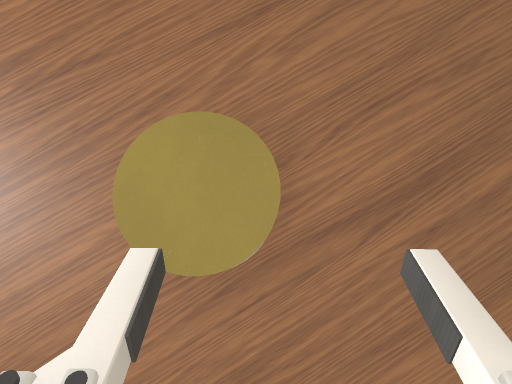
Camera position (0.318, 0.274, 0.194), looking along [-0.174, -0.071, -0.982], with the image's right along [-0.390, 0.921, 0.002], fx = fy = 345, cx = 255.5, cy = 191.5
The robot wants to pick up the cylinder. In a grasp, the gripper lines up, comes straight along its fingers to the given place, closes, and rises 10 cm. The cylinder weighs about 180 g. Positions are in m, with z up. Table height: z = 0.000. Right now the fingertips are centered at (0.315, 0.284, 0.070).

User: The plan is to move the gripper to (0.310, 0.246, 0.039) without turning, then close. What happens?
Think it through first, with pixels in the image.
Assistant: Open fingertips: (111, 217) and (297, 218)
Their height above the table: 0.039 m
Way in: clear.
The fingers overlap it by 0.024 m from their tips.
Width at the pads: 0.067 m
Once gripped, the pads press on it about 10° from head-on.
Weight: about 180 g
Center of mass: (205, 200)
The pads can hold that.
Answer: It's held firmly, and lifts cleanly.

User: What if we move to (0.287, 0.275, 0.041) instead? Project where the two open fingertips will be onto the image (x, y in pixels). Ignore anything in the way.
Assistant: (190, 193) and (377, 194)

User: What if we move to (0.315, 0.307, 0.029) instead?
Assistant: (232, 279) and (413, 280)
